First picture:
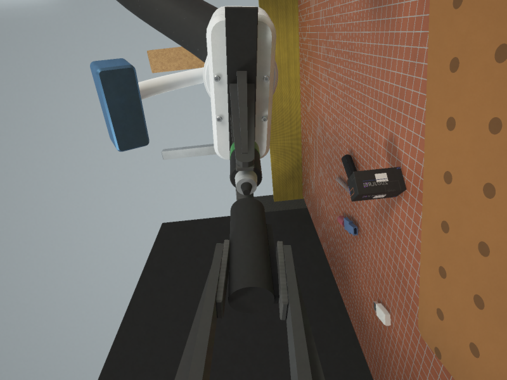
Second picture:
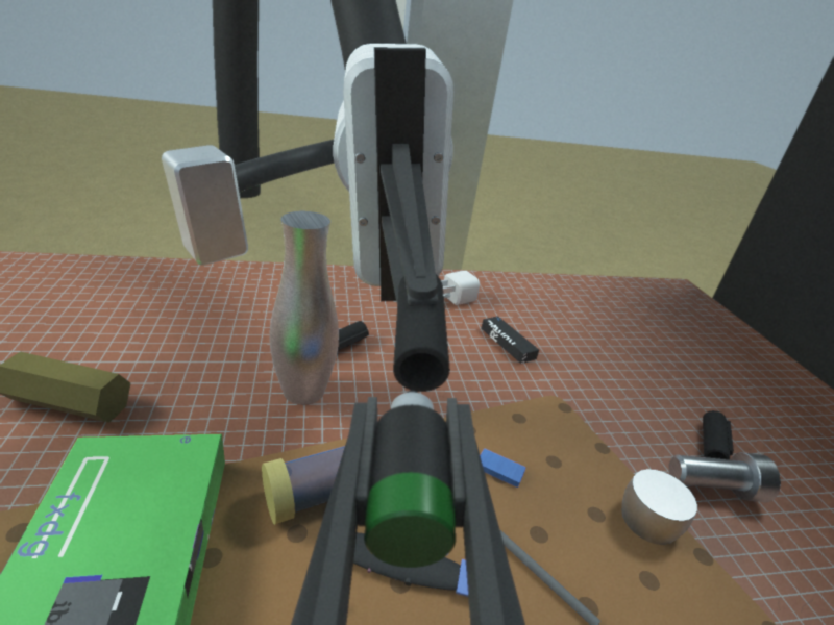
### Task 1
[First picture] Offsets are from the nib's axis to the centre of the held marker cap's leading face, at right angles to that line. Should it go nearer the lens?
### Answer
Yes
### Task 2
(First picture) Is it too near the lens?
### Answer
No
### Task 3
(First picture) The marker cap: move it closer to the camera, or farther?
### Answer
Closer
